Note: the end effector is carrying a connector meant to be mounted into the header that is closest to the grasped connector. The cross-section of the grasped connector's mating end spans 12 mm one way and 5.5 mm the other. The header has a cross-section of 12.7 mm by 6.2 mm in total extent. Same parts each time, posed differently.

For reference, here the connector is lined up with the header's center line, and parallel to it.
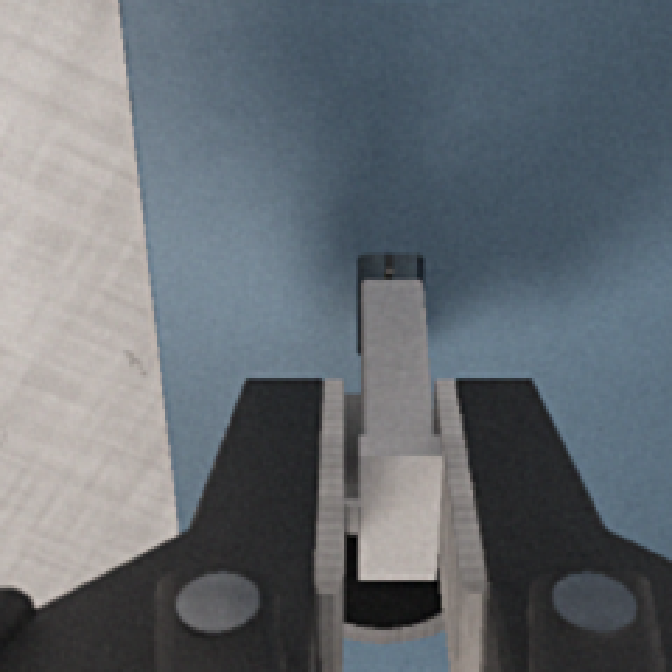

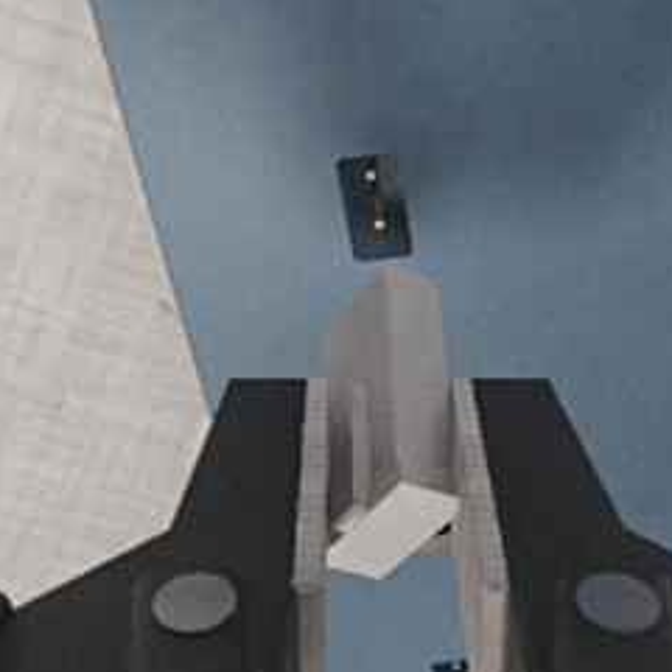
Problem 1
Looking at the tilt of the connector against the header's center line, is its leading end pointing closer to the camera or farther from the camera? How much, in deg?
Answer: 12° closer
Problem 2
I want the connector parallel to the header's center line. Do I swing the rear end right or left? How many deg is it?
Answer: 1° left
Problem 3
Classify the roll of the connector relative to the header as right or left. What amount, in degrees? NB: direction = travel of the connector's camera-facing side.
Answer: 38° right
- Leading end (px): (379, 308)
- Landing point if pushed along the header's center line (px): (377, 225)
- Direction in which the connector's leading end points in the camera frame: [-0.02, -0.67, 0.75]

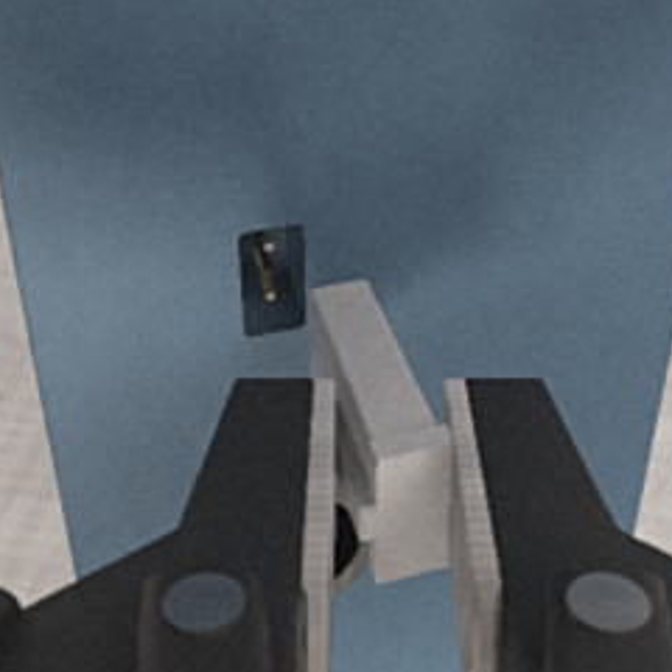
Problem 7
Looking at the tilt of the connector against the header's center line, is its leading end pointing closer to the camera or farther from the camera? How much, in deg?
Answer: 2° farther
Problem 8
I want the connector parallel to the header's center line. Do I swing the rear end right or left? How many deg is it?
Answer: 1° left
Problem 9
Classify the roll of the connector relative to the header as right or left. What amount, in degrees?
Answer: 0°
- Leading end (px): (338, 334)
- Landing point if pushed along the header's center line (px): (323, 296)
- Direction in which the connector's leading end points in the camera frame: [-0.28, -0.47, 0.84]

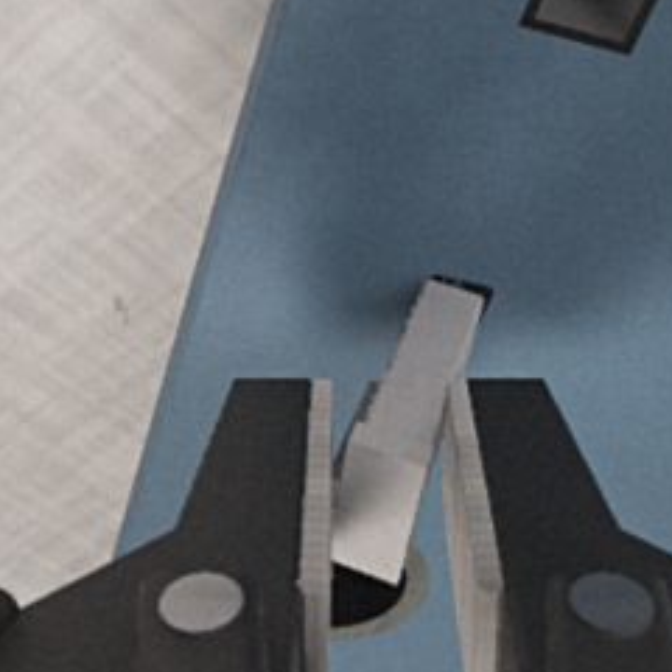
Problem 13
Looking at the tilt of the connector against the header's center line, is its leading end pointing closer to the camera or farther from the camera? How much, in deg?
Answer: 5° farther
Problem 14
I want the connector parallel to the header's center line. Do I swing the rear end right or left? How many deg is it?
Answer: 17° right
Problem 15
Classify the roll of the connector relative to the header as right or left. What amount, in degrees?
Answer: 9° left
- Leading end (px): (443, 335)
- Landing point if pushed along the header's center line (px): (442, 328)
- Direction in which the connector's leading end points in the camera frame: [0.31, -0.46, 0.83]

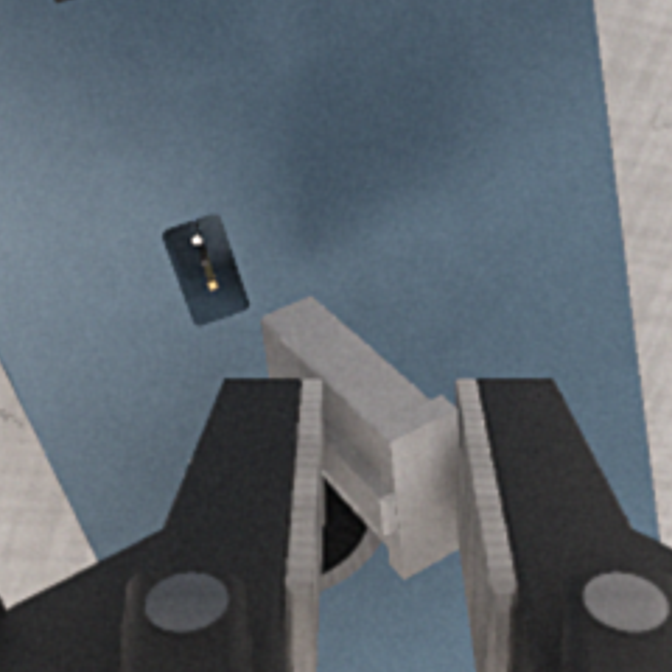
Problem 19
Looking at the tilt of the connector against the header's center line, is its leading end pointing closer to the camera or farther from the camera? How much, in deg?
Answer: 1° farther
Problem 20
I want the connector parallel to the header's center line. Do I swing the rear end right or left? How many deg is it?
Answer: 18° left
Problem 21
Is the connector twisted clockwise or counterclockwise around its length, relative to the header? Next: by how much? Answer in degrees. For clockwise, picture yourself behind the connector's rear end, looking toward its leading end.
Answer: 9° clockwise
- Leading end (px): (293, 359)
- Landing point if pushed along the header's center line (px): (262, 266)
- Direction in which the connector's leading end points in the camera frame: [-0.53, -0.30, 0.79]

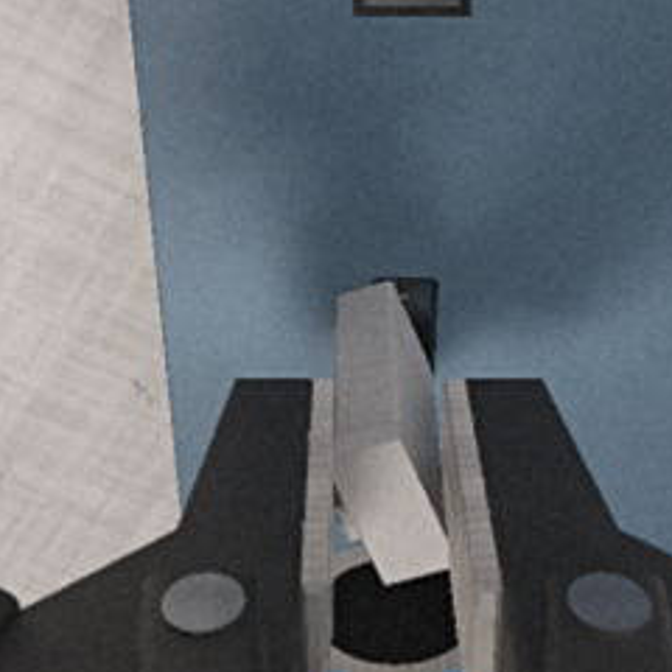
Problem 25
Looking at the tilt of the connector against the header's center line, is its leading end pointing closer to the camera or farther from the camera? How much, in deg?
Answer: 2° farther
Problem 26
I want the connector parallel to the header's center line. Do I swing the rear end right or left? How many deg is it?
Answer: 0°
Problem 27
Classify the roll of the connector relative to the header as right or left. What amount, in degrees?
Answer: 21° left
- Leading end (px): (385, 336)
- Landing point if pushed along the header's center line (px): (385, 334)
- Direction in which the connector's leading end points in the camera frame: [0.00, -0.44, 0.90]

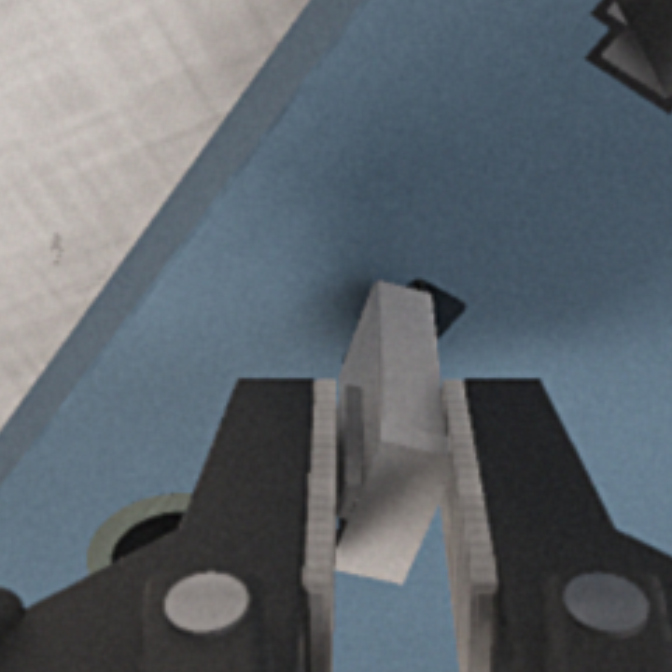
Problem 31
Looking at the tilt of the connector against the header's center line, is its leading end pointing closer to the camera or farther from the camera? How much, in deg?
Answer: 3° farther
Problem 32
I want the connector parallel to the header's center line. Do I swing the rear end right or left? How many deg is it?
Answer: 0°
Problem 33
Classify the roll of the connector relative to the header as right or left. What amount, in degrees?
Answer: 17° left
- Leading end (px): (383, 336)
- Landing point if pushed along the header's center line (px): (383, 324)
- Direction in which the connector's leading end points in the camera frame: [0.00, -0.44, 0.90]

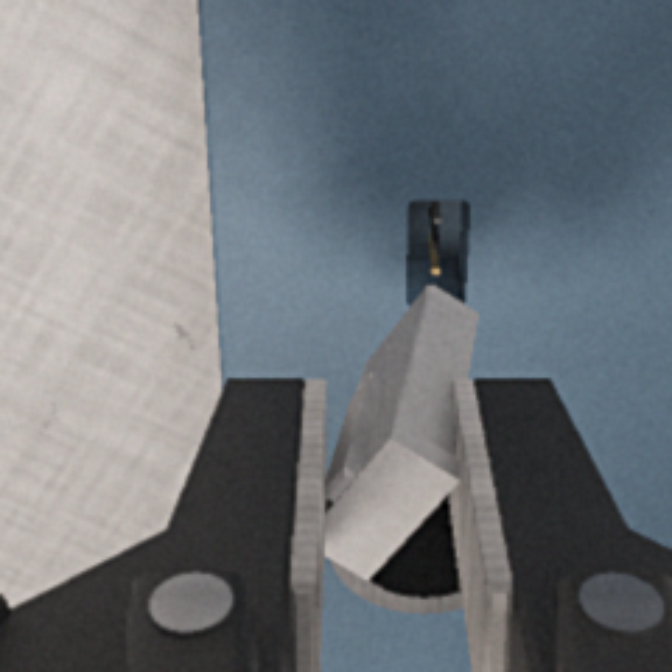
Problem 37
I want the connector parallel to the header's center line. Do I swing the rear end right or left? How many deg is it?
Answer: 12° right
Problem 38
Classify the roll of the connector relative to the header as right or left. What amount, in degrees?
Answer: 30° right
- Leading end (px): (421, 339)
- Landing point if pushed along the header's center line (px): (415, 273)
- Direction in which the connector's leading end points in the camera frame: [0.20, -0.43, 0.88]
